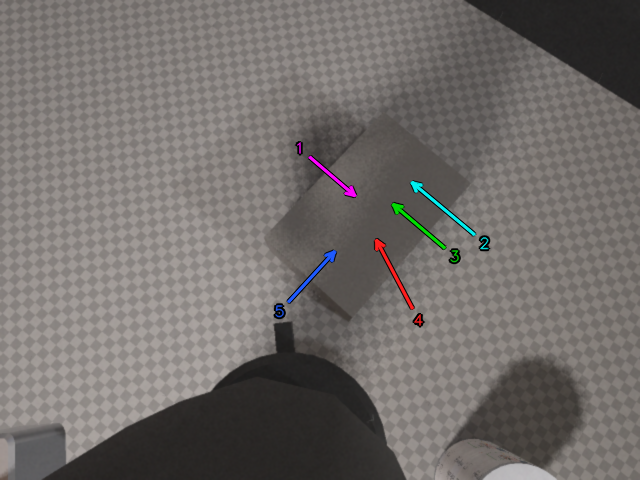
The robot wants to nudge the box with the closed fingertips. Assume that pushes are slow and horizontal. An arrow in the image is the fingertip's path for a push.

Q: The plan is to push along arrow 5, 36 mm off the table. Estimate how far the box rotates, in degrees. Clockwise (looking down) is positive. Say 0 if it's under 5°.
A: 0

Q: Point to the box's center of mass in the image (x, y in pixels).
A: (365, 218)
